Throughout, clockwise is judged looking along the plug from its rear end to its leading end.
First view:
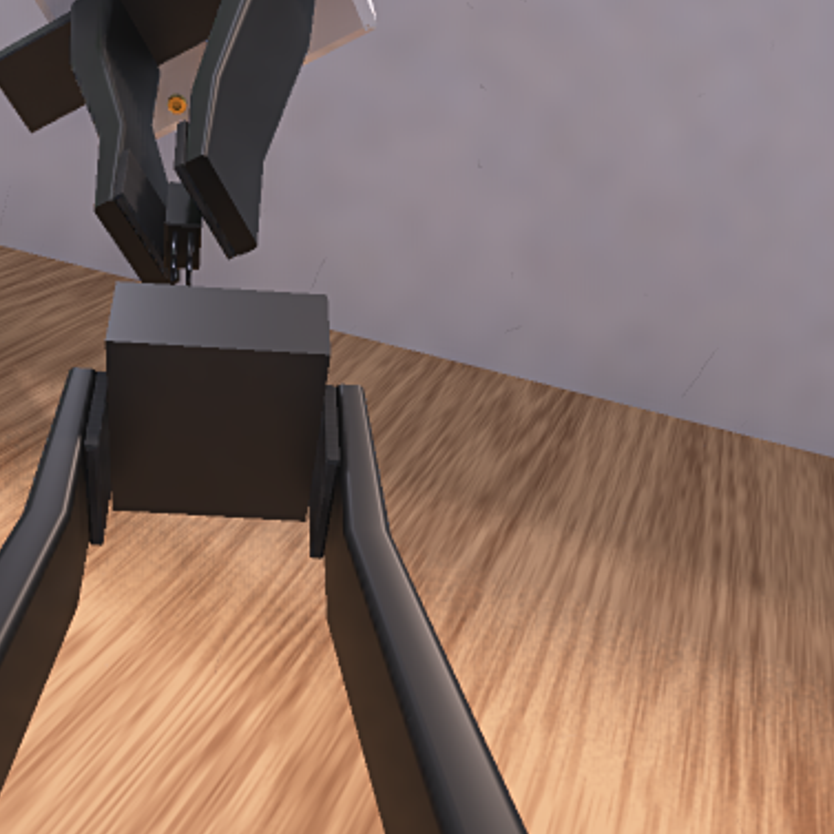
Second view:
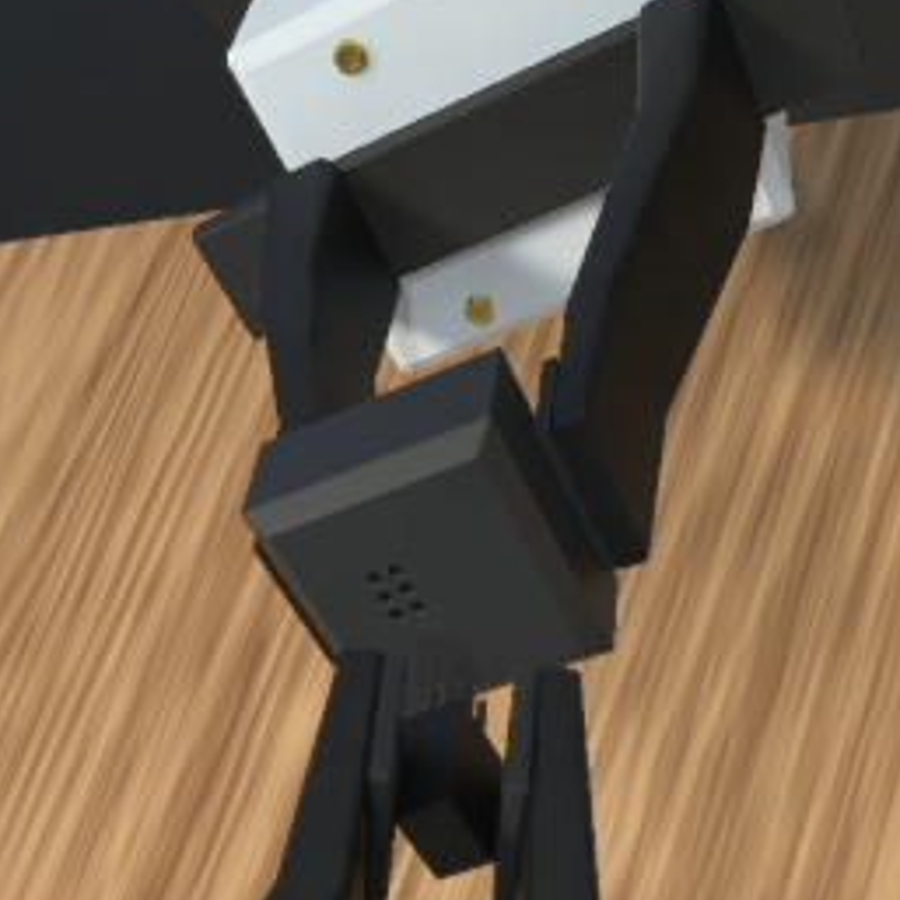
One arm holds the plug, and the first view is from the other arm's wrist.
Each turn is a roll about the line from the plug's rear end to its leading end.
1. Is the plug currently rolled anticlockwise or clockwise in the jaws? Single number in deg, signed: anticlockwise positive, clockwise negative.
+31.6

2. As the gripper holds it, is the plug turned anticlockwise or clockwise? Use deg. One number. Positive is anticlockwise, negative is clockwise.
+31.6
